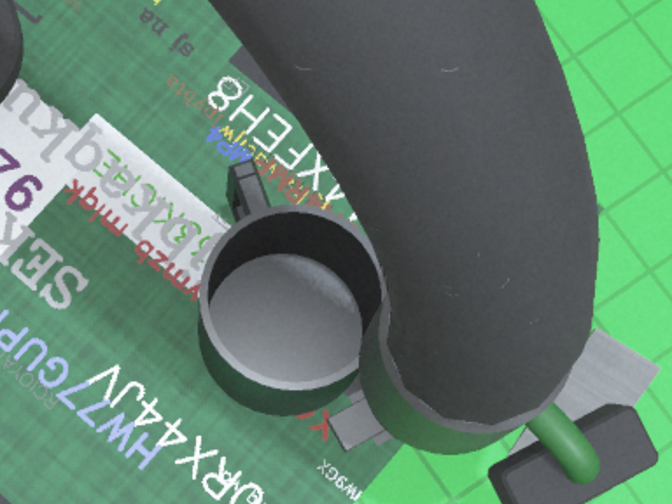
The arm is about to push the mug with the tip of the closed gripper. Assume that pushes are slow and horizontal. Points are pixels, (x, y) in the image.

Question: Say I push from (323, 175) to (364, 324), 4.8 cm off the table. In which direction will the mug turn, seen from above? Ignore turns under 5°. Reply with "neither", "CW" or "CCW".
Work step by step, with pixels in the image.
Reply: In the image, it goes mostly down.
The center of mass is at (283, 306). Projected to the push's height, it's at (284, 300).
The push's line passes right of the center of mass.
Pushing down, right of the center of mass, turns it clockwise.
Answer: CW
